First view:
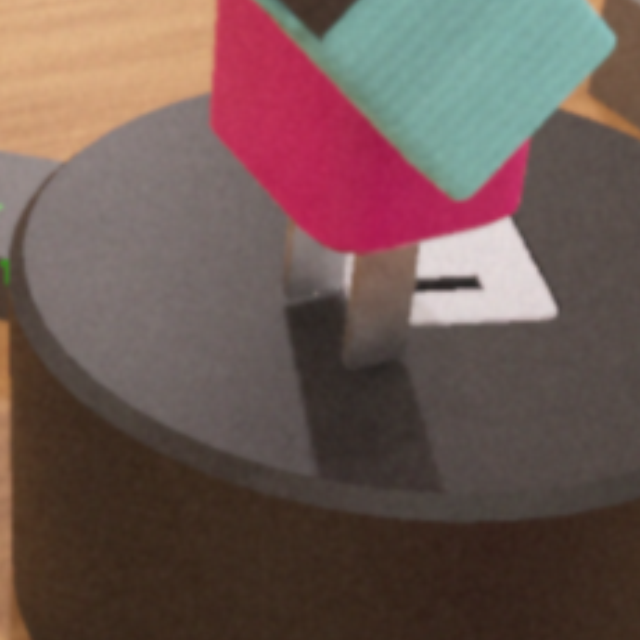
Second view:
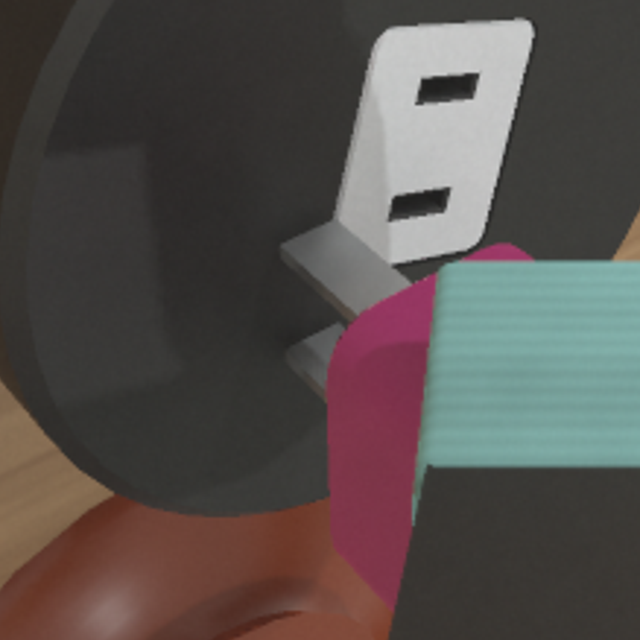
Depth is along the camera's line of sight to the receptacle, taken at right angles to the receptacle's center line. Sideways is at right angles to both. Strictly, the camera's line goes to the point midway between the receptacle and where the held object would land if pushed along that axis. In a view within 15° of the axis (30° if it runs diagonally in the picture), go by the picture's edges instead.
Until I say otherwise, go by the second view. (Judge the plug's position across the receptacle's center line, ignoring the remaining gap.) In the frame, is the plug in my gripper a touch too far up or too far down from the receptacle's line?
down

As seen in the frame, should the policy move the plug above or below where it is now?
Above

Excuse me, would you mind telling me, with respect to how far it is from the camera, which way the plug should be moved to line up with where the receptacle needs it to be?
Farther from the camera

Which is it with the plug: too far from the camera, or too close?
Too close to the camera, 2.4 mm.

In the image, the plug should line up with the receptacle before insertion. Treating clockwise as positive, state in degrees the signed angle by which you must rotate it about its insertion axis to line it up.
+17°

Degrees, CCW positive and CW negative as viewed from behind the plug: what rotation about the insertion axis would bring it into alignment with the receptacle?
-17°
